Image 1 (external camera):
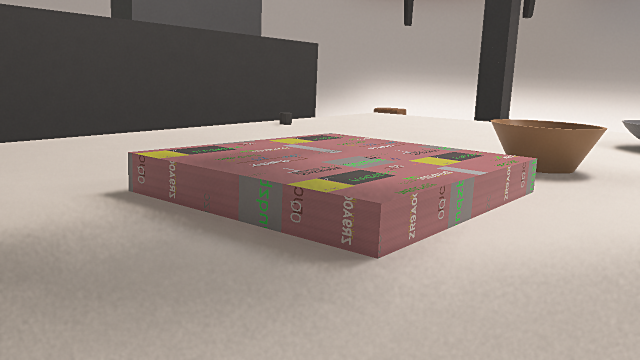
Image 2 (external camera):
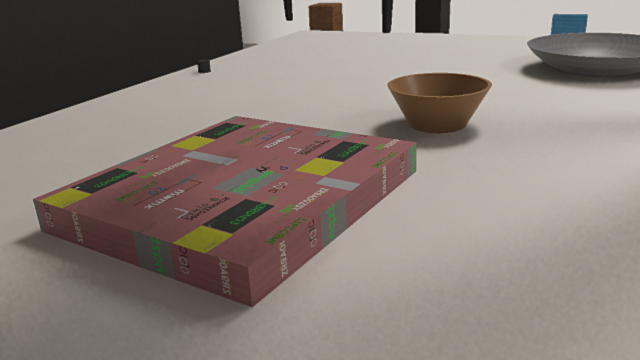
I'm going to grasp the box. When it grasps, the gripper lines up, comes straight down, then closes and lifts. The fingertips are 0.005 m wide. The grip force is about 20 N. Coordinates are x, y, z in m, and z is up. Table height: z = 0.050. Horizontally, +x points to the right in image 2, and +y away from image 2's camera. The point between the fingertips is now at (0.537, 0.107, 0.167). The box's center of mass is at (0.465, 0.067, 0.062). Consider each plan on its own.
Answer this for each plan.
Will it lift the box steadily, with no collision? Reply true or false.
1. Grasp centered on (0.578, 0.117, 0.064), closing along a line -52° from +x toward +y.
false
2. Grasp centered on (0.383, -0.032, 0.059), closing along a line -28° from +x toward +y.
false
